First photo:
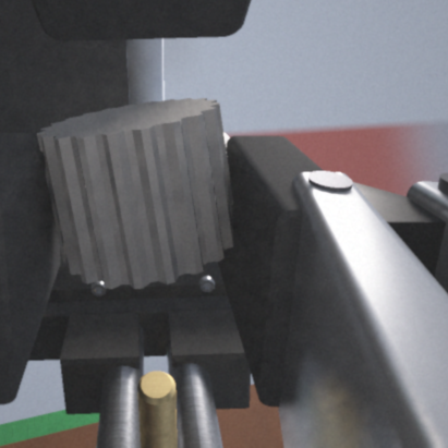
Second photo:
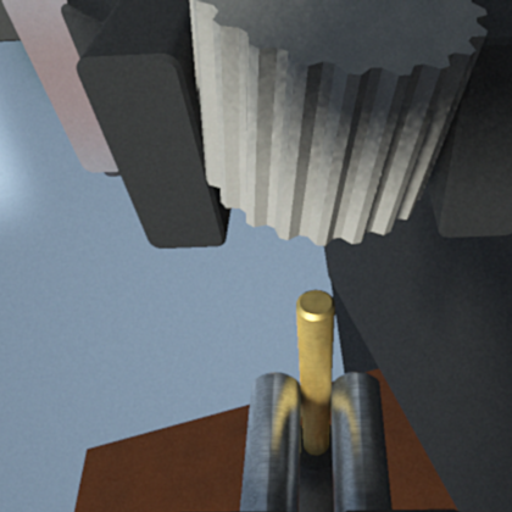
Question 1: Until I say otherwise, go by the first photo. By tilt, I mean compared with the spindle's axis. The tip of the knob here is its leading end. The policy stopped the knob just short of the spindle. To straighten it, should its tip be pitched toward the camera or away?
Its tip should be pitched away from the camera.
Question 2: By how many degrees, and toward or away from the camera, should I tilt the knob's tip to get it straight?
4 degrees, away from the camera.
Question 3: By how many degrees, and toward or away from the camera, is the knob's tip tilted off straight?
4 degrees, toward the camera.
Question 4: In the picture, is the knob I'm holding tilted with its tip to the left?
No
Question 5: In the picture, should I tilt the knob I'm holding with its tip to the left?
Yes
